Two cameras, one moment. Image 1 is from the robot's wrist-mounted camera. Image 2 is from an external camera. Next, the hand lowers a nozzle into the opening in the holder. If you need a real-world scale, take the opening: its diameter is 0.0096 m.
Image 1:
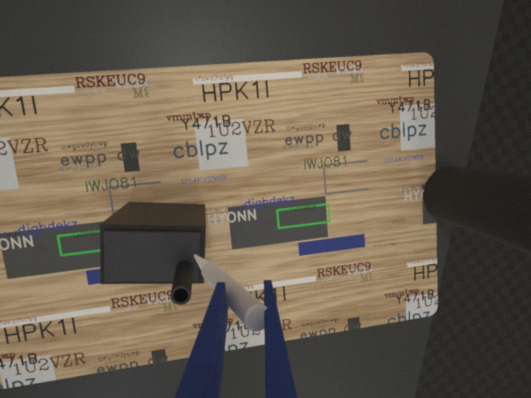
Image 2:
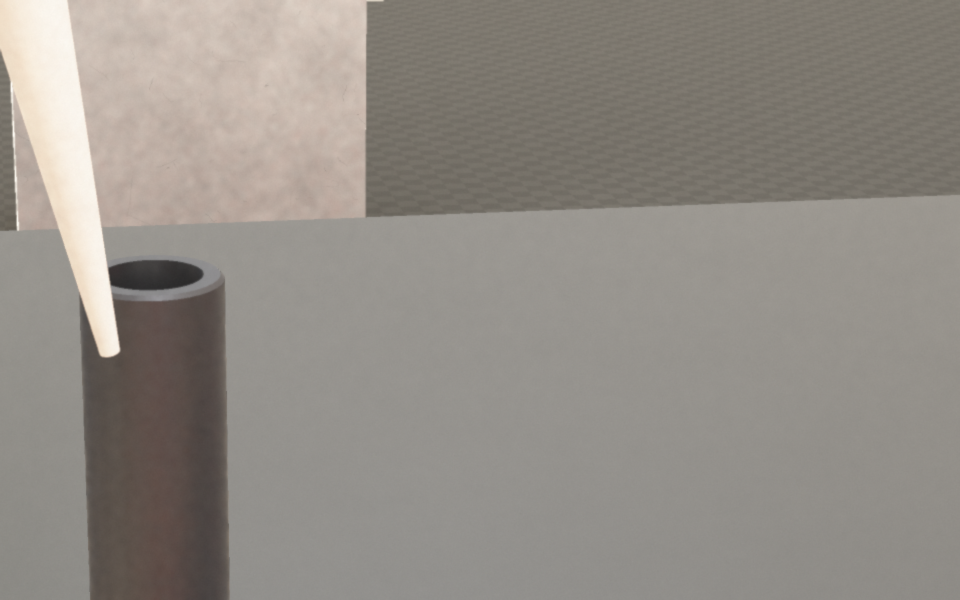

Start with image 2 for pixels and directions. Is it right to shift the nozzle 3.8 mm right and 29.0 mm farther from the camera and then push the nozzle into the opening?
Not yet. Swing the nozzle's back end 10.0° right and 7.9° farther from the camera, pivoting on its leading end. Then make that move, and guide it straight in.
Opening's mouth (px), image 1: x=180, y=295
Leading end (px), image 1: x=194, y=255
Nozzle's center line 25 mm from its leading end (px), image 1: x=202, y=263
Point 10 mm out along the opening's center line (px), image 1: x=179, y=301
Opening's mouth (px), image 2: x=151, y=274
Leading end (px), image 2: x=109, y=351
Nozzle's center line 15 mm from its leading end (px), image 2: x=69, y=182
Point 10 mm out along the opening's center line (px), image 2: x=149, y=170
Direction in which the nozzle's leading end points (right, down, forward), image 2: [0.13, 0.88, 0.45]
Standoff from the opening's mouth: 2.7 mm
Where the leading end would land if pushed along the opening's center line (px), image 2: x=110, y=383
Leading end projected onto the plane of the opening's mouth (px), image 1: x=194, y=254
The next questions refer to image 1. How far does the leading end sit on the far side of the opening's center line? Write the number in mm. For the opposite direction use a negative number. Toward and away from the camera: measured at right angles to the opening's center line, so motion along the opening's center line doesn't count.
-28.7
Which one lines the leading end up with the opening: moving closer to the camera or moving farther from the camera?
Farther
